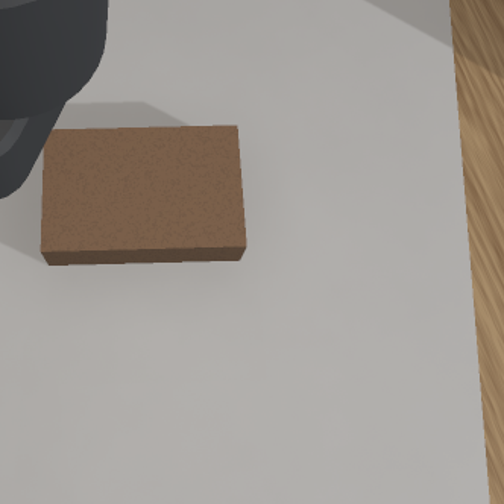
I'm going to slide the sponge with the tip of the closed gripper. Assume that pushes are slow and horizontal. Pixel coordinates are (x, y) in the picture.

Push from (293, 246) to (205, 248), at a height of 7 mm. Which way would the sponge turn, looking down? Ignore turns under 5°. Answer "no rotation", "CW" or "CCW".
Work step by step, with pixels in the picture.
In the picture, it goes mostly left.
The center of mass is at (142, 195). Projected to the push's height, it's at (142, 200).
The push's line passes below the center of mass.
Pushing left, below the center of mass, turns it clockwise.
Answer: CW
